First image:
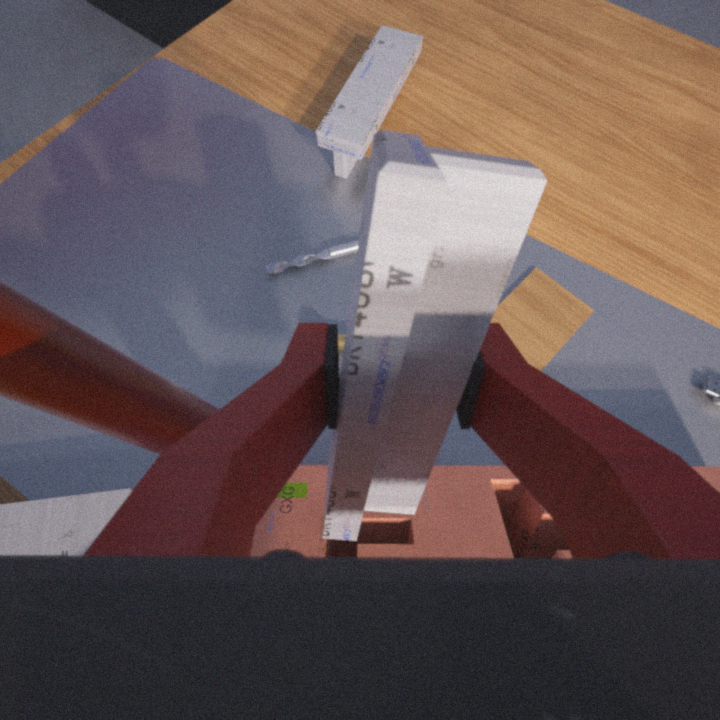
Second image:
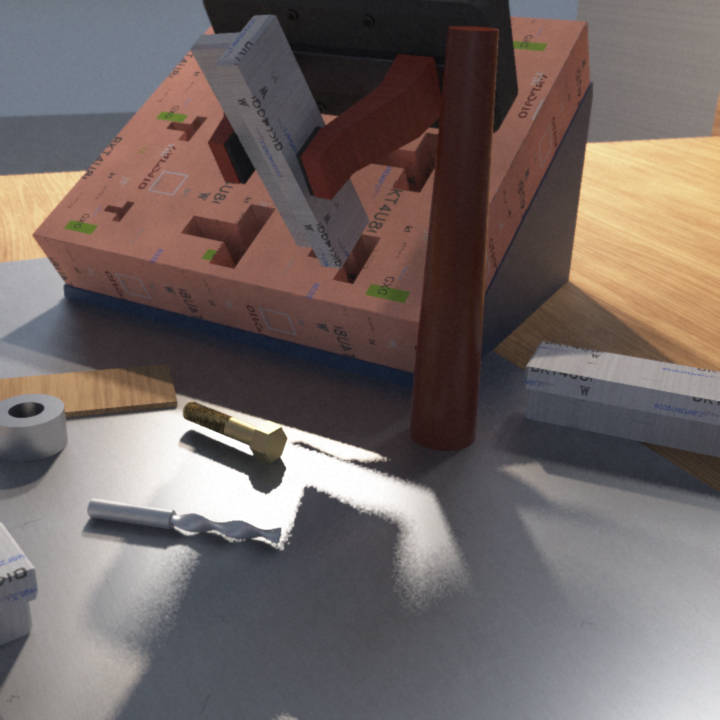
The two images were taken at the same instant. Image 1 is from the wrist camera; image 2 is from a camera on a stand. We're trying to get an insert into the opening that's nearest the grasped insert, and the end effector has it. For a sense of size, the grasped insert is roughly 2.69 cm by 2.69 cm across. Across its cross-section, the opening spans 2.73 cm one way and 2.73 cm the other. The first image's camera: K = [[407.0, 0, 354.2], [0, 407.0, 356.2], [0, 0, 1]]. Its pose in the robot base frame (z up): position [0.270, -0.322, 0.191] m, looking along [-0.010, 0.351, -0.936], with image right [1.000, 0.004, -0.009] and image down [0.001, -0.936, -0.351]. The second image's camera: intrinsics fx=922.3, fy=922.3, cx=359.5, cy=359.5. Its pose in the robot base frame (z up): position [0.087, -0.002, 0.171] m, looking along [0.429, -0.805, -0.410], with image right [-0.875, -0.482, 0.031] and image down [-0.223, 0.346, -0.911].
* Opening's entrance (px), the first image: [369, 530]
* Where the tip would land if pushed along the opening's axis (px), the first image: [368, 519]
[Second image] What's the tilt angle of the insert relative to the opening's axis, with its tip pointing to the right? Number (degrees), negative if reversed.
6
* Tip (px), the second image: [329, 244]
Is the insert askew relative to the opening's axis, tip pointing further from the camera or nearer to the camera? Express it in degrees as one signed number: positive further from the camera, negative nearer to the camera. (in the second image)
-5
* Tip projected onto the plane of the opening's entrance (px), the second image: [335, 261]
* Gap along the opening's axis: 10.5 mm
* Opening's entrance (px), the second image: [339, 254]
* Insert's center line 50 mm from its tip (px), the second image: [281, 149]
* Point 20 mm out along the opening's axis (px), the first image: [370, 494]
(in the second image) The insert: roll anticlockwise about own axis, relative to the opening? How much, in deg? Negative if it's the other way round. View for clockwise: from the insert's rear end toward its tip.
0
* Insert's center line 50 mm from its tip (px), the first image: [401, 379]
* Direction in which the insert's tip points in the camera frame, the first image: [-0.13, 0.78, 0.61]
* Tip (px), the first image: [369, 501]
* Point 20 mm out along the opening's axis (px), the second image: [327, 220]
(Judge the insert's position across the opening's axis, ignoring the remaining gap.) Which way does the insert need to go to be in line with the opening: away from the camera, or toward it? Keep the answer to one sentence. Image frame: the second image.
It needs to go away from the camera.
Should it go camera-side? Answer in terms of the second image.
No.
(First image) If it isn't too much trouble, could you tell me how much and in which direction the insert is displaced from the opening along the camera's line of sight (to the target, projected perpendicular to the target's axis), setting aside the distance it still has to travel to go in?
3.9 mm away from the camera
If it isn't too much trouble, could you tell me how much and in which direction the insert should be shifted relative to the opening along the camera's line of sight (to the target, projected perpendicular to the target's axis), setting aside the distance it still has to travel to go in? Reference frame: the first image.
3.9 mm toward the camera
